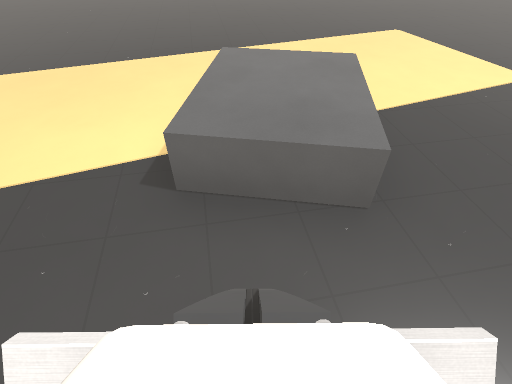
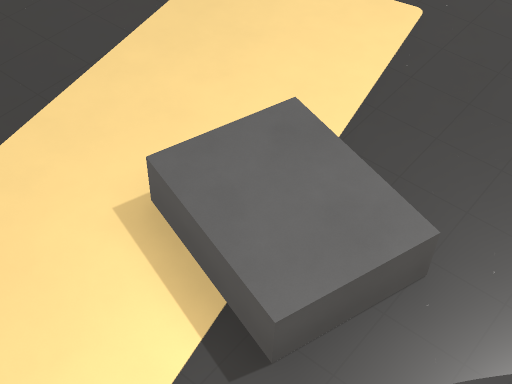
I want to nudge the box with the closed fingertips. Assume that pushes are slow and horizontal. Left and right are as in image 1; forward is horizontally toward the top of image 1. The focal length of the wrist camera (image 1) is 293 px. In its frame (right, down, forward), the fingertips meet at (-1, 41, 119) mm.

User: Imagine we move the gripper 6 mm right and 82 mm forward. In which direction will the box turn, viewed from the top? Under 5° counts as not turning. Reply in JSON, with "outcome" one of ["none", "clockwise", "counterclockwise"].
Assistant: {"outcome": "none"}

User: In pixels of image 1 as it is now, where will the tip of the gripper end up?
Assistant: (263, 168)

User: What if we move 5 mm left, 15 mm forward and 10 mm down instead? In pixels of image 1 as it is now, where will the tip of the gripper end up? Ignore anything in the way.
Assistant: (242, 274)
